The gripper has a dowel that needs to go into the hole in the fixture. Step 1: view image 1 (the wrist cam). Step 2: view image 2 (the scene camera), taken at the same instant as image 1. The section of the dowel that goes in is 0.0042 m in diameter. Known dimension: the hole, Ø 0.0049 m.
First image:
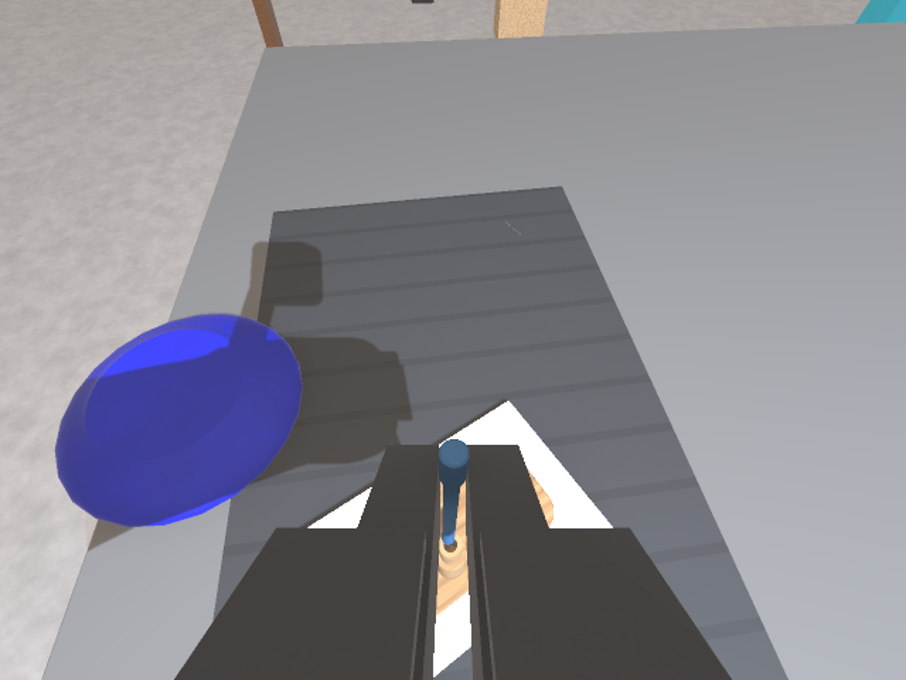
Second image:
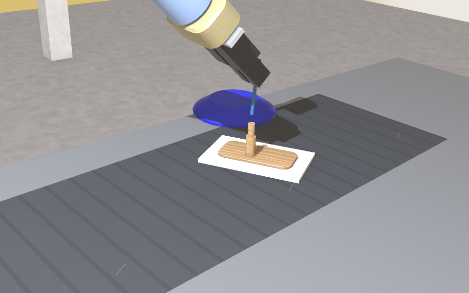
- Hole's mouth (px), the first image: [450, 544]
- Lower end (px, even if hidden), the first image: [448, 538]
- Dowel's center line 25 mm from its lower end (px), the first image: [449, 515]
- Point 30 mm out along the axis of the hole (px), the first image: [449, 525]
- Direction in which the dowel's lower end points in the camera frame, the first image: [-0.03, 0.62, 0.78]
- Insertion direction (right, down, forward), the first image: [0.00, 0.57, 0.82]
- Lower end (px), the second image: [251, 114]
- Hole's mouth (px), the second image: [251, 123]
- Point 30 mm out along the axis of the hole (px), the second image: [252, 99]
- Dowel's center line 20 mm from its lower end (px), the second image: [253, 98]
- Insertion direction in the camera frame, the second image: [-0.03, 0.90, 0.43]
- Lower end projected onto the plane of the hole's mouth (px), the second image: [251, 123]
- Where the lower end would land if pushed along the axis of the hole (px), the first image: [448, 544]
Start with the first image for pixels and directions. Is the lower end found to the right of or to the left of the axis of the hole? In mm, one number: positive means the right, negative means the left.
-0.7
